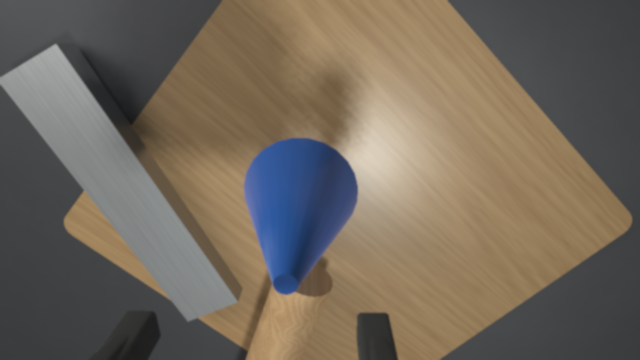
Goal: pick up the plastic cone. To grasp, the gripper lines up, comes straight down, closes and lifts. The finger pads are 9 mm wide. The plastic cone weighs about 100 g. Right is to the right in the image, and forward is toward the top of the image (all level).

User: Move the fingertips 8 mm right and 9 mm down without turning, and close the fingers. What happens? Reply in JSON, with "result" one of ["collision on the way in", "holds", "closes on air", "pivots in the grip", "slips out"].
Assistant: {"result": "closes on air"}
